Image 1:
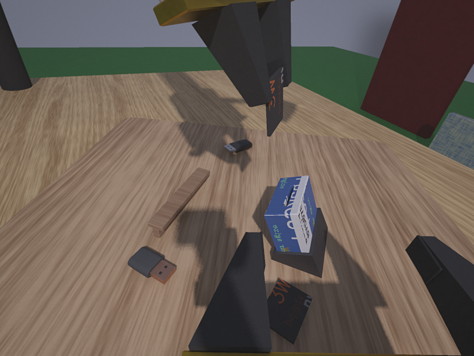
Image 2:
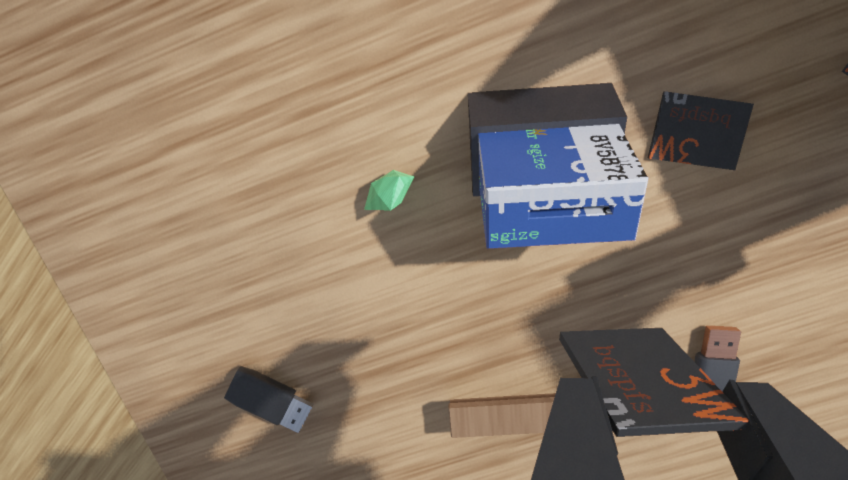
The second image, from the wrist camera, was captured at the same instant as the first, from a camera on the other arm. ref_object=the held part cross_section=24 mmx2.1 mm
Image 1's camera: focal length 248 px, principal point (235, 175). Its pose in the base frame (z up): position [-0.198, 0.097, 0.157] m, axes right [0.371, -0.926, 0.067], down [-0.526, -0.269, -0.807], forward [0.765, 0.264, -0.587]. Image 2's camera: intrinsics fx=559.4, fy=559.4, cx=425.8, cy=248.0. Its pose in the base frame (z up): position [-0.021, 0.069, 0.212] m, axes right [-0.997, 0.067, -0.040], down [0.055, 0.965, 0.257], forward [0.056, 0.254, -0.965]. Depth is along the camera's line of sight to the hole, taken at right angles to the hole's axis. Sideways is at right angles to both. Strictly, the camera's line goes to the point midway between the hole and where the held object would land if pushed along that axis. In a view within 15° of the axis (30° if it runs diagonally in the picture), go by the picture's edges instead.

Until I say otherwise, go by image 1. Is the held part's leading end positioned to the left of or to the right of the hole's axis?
Right

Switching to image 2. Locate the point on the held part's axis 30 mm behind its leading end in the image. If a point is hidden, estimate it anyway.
(677, 421)

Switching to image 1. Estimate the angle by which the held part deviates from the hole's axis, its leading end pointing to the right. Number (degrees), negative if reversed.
-13

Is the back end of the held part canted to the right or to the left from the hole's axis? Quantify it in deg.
Right, 13 degrees

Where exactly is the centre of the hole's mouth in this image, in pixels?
(289, 194)

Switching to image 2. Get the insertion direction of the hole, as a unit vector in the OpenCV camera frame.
[0.01, -0.64, 0.77]

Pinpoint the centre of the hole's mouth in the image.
(570, 212)

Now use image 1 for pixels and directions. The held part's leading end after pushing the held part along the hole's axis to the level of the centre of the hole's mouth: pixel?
(294, 193)

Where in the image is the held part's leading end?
(275, 126)

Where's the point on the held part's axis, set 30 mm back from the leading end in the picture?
(274, 78)

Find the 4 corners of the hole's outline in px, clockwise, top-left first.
(290, 185), (294, 185), (287, 205), (283, 205)

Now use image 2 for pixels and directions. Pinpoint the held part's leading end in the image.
(610, 333)

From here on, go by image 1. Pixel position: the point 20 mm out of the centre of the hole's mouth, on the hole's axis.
(282, 171)

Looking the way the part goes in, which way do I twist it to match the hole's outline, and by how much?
Counterclockwise, 6°

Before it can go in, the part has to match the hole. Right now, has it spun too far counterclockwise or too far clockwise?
clockwise

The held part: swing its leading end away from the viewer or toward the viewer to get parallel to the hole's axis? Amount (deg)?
Toward, 13 degrees

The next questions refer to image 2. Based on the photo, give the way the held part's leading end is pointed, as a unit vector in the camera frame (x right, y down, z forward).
[-0.10, -0.39, 0.92]

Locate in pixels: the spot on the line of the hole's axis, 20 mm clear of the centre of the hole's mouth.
(584, 255)

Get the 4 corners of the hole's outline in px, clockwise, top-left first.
(529, 210), (613, 205), (611, 213), (529, 218)

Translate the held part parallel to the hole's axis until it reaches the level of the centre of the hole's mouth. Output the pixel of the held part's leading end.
(568, 203)

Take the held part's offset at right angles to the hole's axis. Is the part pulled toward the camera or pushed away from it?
pulled

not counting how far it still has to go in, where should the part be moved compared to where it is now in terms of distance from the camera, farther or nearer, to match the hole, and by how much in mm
farther, 3.5 mm
